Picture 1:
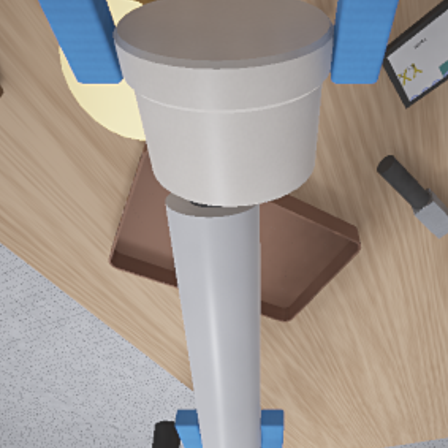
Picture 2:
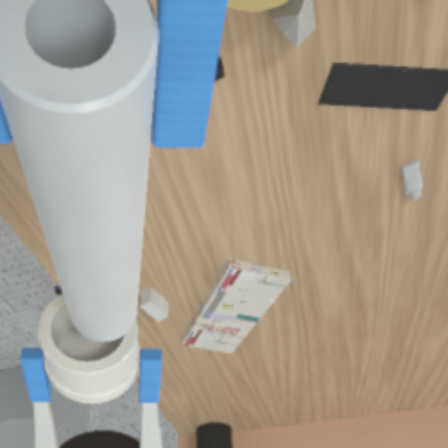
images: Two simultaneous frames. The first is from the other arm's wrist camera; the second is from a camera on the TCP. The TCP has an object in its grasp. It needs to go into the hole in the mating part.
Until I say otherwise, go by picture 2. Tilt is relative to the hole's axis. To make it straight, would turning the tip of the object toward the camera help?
Yes
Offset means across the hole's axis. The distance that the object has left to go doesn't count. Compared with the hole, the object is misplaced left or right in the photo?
Right
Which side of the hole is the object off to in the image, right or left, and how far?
Right, 7.3 mm
